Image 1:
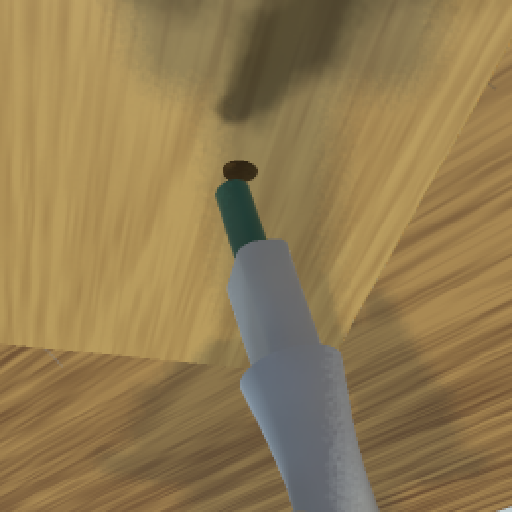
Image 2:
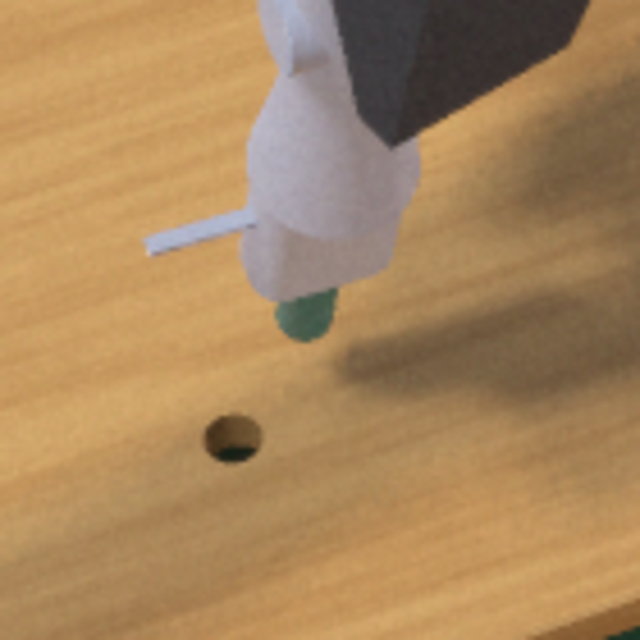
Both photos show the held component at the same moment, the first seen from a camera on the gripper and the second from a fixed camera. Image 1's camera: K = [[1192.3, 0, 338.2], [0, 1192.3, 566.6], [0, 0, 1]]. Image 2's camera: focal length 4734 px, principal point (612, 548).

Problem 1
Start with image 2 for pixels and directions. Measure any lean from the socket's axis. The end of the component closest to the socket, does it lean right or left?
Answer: It leans left.
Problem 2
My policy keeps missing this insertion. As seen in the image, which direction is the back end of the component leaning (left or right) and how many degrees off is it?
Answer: Right, 7.6 degrees
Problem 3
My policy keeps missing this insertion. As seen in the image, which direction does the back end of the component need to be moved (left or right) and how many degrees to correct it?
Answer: Left, 7.6 degrees
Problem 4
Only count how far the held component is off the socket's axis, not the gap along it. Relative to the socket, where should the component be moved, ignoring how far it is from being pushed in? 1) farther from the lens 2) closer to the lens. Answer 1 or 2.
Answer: 2
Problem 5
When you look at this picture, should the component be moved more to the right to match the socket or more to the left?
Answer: left
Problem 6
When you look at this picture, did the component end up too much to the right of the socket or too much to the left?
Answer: right
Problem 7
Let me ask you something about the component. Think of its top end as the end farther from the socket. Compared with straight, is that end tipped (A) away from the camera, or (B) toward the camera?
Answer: B
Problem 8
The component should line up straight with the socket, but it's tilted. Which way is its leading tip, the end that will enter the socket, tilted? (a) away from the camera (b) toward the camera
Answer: a
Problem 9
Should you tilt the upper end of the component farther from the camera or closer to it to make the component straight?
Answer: farther
